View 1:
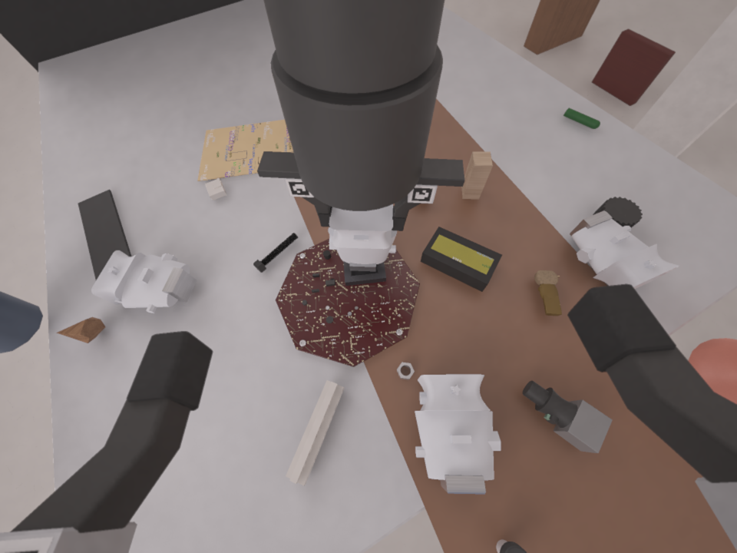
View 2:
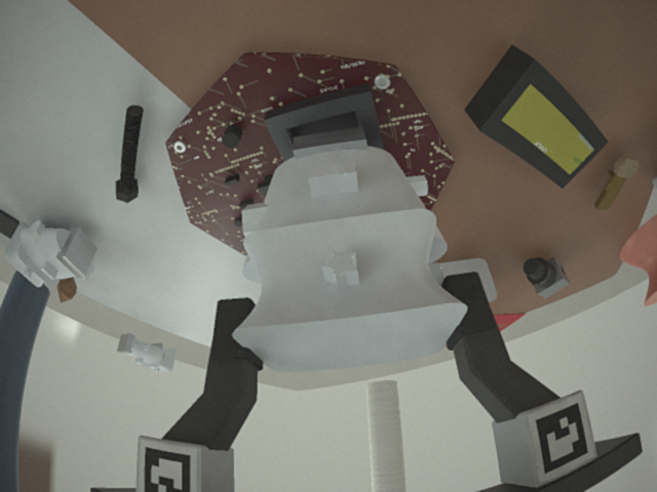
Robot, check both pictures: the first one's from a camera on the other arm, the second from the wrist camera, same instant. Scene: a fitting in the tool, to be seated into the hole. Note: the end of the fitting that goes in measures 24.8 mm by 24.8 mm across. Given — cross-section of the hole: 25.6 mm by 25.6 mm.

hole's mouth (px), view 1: [363, 262]
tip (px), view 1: [363, 260]
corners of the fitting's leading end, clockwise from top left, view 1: [352, 250], [375, 250], [375, 271], [350, 270]
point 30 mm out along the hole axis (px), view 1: [361, 246]
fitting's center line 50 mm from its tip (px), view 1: [362, 230]
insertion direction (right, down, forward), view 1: [0.05, 0.45, 0.89]
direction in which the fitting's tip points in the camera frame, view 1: [0.01, 0.47, 0.88]
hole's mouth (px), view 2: [330, 148]
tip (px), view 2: [332, 157]
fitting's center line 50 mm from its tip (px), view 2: [344, 265]
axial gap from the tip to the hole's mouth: 5.2 mm
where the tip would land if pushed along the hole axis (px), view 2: [332, 150]
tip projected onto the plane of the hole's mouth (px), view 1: [363, 263]
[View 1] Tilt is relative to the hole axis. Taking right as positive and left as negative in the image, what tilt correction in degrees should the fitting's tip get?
3°
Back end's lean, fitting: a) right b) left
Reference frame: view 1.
a
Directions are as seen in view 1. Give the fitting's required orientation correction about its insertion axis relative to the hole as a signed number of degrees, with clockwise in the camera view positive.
-8°
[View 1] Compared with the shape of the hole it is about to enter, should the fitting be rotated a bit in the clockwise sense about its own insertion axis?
No
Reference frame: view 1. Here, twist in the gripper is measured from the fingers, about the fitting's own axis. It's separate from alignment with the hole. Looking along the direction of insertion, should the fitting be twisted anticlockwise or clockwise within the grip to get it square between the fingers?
clockwise
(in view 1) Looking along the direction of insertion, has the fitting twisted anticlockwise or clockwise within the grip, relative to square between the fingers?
anticlockwise
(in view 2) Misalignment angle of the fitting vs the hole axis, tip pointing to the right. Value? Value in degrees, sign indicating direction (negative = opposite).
-2
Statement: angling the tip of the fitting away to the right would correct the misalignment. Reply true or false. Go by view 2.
true
